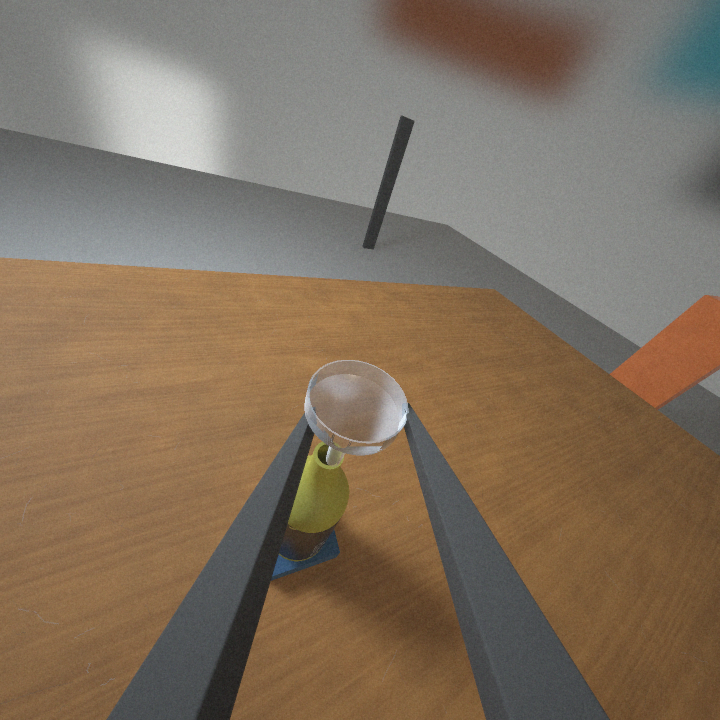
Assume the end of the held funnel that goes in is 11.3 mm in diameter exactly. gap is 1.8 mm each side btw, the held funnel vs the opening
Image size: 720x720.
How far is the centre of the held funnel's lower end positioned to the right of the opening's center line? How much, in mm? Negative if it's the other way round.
3.7
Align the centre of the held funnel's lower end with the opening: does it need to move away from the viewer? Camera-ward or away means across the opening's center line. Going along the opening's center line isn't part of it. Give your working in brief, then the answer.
Tip at (333, 459), opening at (329, 454)
Gap along the axis ≈ 7.8 mm
Pushed straight in, it lands at (330, 465)
Its miss has a component of 9.9 px toward the viewer
Scale that way ≈ 1.46 px/mm
Offset = 9.9 / 1.46 = 6.8 mm
Answer: yes
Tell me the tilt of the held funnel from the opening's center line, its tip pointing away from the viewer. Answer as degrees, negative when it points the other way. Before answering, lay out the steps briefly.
If it were straight, the held funnel would be seen about 31° from end-on
It's seen about 29° from end-on
Its top leans 31 - 29 = 2° toward the viewer, so its tip points away from the viewer
Answer: 2
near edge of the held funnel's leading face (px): (330, 466)
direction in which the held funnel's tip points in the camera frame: [-0.26, 0.71, 0.66]
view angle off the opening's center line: 32°
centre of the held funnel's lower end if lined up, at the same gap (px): (331, 447)
